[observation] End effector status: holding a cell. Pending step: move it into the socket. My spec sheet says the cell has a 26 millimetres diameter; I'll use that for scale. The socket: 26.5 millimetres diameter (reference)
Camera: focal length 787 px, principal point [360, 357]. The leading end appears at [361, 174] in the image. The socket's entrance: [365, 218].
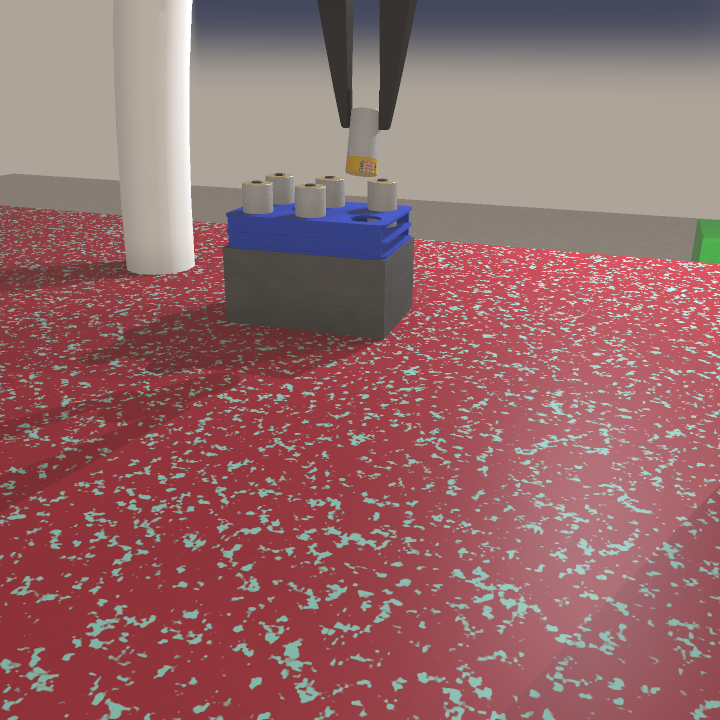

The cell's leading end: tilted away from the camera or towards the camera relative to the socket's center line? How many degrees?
Towards, 17.8 deg

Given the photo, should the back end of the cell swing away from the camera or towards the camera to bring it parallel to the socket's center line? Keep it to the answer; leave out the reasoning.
Towards

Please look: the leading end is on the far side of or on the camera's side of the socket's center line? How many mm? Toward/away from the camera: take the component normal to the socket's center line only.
Can't tell exactly from this view: somewhere between 2.0 mm to the camera's side and 16.0 mm to the far side. A closer look or another angle would help.

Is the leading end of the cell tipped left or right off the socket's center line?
Left

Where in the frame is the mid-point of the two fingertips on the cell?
[365, 128]

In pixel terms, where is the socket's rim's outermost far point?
[365, 215]

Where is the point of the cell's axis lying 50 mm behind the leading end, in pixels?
[367, 111]

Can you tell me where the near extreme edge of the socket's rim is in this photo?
[365, 221]

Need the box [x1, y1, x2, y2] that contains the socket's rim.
[349, 215, 381, 221]

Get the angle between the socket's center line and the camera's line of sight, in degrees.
79.0 deg

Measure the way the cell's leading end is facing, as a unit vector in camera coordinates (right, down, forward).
[-0.10, 0.99, 0.06]

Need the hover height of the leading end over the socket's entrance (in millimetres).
36.1 mm
